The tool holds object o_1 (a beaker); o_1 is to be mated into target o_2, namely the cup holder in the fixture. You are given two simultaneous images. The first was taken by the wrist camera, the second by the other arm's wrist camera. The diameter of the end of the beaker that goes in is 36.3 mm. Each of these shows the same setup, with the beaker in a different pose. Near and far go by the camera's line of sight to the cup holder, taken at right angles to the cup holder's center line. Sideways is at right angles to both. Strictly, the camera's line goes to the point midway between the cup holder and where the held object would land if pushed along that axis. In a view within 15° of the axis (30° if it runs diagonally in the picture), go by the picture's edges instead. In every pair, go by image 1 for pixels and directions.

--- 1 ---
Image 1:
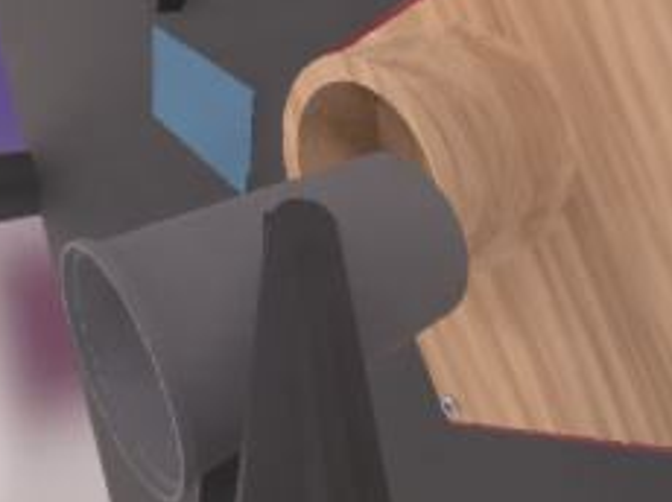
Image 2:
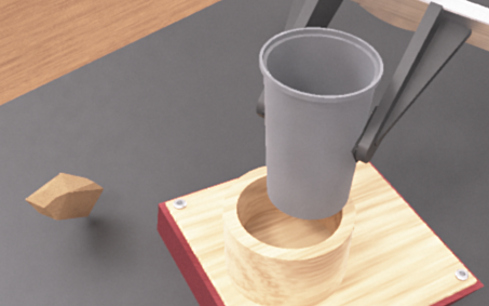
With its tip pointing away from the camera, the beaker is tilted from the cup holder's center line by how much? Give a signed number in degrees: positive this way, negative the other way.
0
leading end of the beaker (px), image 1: (400, 236)
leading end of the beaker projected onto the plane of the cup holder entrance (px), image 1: (401, 236)

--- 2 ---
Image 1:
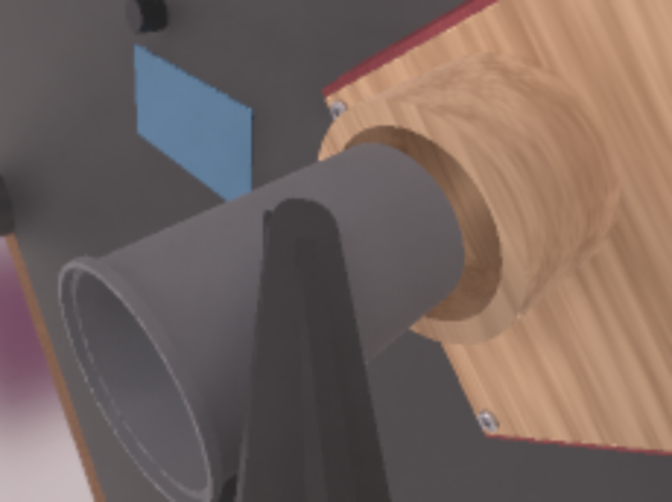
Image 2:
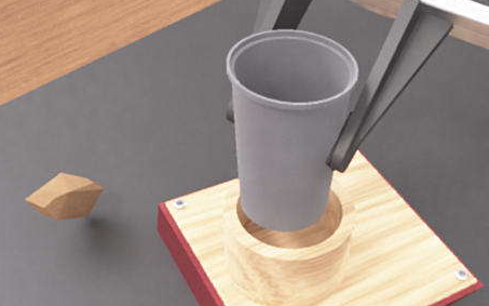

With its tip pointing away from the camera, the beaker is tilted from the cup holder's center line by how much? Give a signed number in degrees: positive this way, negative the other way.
0
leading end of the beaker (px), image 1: (392, 224)
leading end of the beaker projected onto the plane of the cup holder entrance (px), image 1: (408, 214)

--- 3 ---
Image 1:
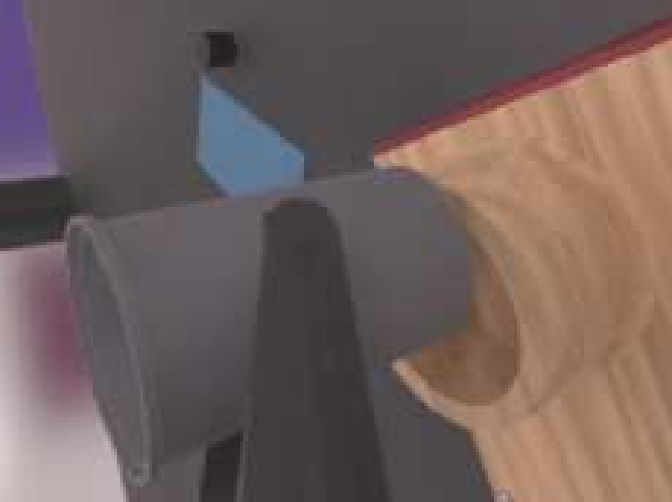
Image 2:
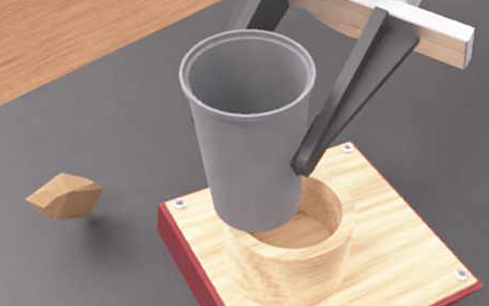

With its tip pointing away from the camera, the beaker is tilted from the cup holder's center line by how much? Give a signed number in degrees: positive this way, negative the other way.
-2
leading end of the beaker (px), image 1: (411, 253)
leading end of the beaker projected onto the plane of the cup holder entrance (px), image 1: (433, 243)

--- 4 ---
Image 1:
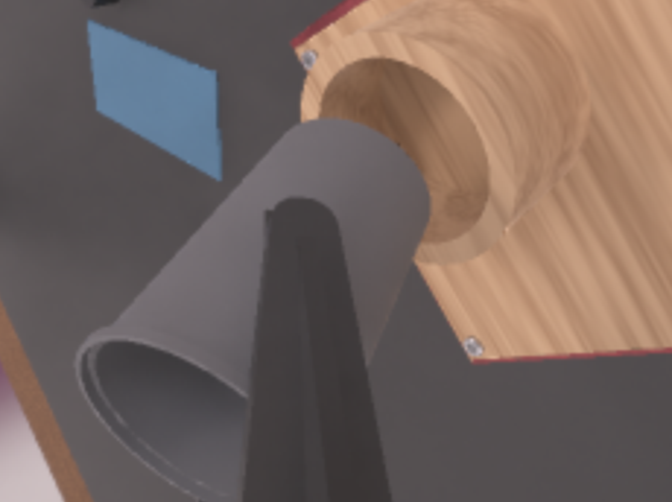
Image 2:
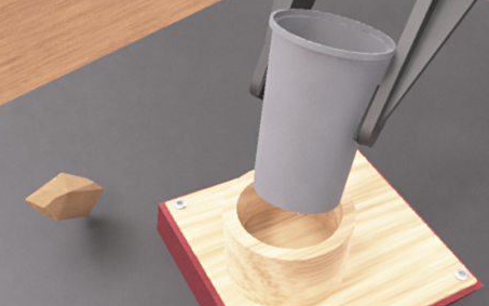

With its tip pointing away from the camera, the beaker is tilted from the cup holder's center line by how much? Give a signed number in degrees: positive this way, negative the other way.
+6
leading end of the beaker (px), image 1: (349, 188)
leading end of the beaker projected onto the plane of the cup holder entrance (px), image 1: (387, 160)

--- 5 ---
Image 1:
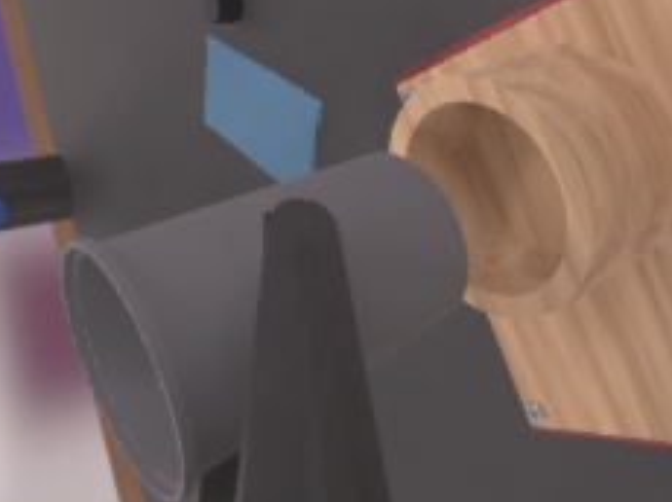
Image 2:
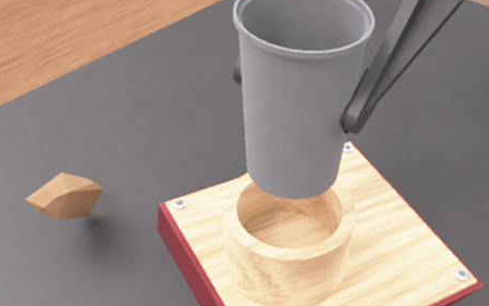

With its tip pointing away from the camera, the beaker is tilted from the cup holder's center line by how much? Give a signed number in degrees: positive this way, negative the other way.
0
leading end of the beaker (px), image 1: (400, 236)
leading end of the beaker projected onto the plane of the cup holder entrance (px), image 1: (477, 200)
